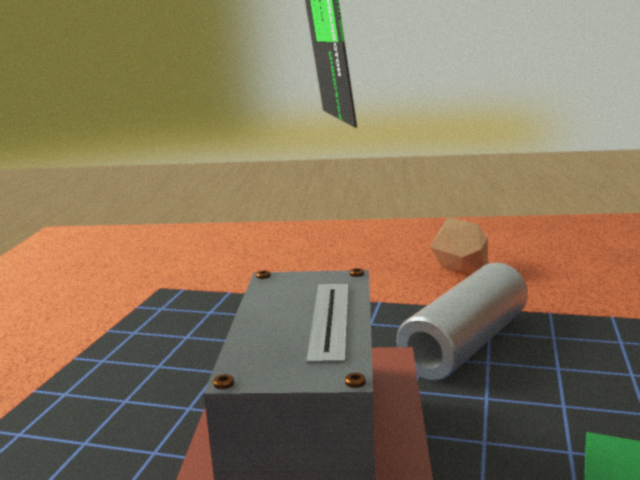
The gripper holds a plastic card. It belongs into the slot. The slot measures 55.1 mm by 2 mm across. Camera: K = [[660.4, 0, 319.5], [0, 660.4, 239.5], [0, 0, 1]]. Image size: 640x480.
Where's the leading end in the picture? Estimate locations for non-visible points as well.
(338, 118)
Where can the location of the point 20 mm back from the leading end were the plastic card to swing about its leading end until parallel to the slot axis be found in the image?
(336, 61)
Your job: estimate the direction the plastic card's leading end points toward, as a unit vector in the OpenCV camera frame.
[0.16, 0.93, 0.32]
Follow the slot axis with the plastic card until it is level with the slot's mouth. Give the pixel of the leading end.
(345, 304)
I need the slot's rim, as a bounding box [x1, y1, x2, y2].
[323, 289, 335, 351]
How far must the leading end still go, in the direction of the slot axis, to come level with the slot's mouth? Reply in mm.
74 mm
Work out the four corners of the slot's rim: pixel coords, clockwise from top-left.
(330, 289), (335, 289), (329, 351), (323, 351)
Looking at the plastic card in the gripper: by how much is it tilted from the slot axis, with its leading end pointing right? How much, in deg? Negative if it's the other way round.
7
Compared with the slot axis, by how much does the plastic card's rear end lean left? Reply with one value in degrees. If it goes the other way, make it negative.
7
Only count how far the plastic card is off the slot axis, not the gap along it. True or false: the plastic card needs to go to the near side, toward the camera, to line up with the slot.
True
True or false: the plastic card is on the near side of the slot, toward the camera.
False
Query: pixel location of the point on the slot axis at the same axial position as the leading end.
(320, 124)
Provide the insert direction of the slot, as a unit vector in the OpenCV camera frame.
[0.05, 0.94, 0.32]
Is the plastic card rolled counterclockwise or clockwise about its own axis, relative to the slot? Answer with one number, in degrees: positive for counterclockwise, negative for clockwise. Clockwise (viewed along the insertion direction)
14
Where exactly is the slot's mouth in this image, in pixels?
(329, 317)
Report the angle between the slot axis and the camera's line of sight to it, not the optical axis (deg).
64
